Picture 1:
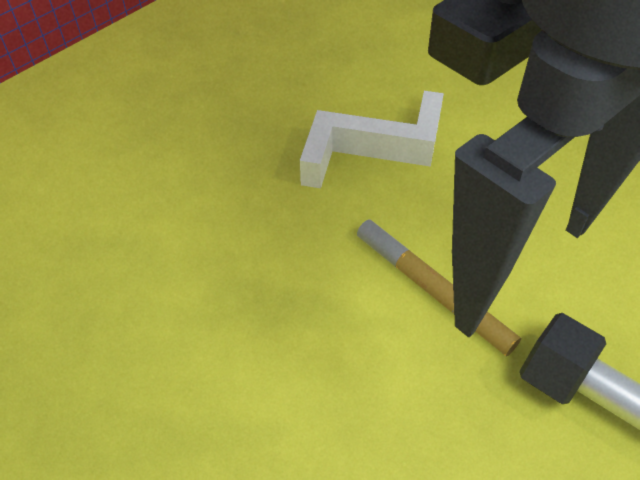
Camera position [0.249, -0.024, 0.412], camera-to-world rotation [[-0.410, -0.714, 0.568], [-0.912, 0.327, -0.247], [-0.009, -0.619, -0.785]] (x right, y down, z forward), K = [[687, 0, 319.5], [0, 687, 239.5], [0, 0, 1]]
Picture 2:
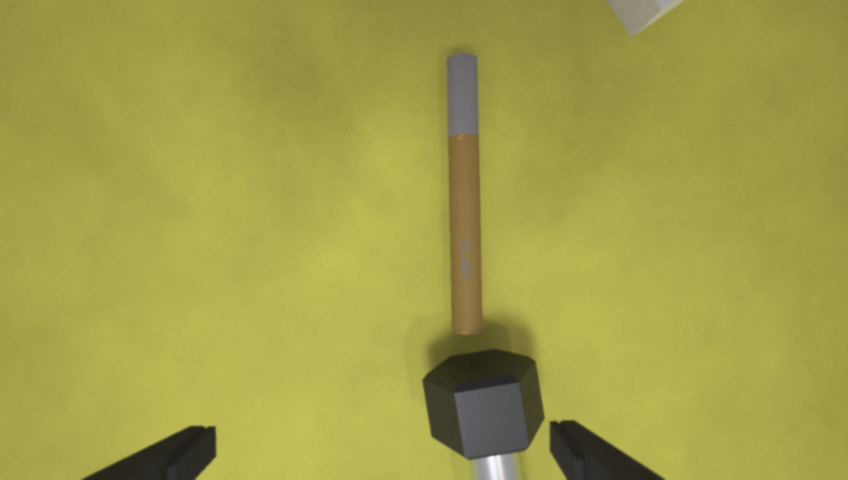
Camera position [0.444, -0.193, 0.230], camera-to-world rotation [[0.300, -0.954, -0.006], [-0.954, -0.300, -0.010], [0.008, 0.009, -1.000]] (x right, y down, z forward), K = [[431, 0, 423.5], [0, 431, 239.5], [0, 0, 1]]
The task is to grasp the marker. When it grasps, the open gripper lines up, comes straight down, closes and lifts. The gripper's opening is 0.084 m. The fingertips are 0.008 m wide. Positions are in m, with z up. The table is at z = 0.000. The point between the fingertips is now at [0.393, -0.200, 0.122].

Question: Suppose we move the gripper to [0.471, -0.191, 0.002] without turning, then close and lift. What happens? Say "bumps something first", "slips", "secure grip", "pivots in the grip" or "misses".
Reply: secure grip

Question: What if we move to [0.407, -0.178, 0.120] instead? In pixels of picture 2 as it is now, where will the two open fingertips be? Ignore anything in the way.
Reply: [156, 361] and [484, 357]

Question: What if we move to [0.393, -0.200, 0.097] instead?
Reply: [255, 402] and [525, 398]

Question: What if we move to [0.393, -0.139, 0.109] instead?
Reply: [30, 356] and [331, 352]

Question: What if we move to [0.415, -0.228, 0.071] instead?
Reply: [371, 341] and [598, 338]

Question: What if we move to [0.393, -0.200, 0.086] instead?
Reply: [267, 389] and [517, 386]

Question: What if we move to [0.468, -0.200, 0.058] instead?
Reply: [348, 187] and [557, 185]
